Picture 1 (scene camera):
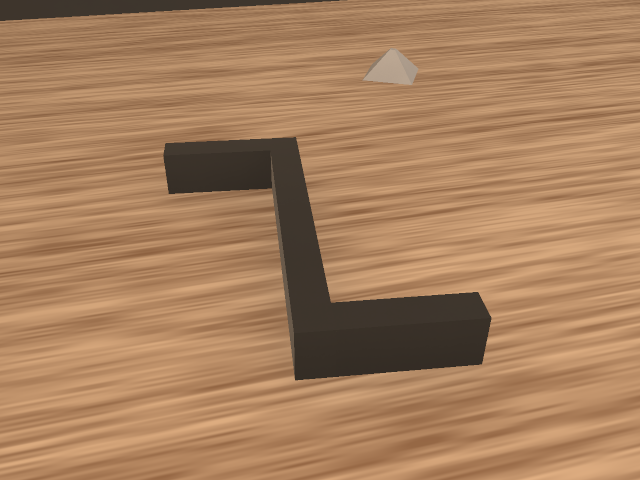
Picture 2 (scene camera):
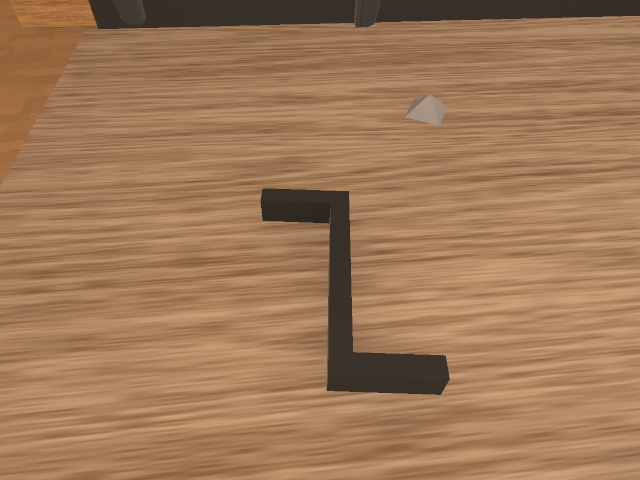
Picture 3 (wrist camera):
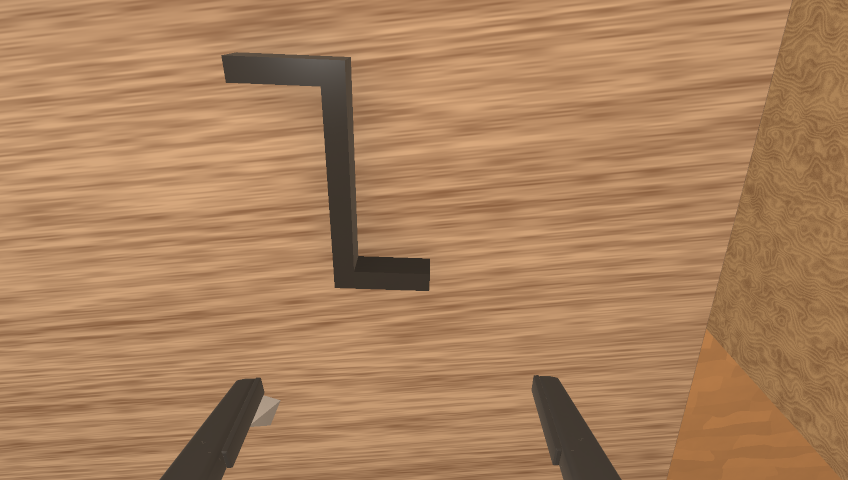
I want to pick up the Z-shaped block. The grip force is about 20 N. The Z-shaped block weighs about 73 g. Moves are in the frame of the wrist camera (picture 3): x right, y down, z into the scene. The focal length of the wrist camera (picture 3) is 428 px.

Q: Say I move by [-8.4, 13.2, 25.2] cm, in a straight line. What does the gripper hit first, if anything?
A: Nothing
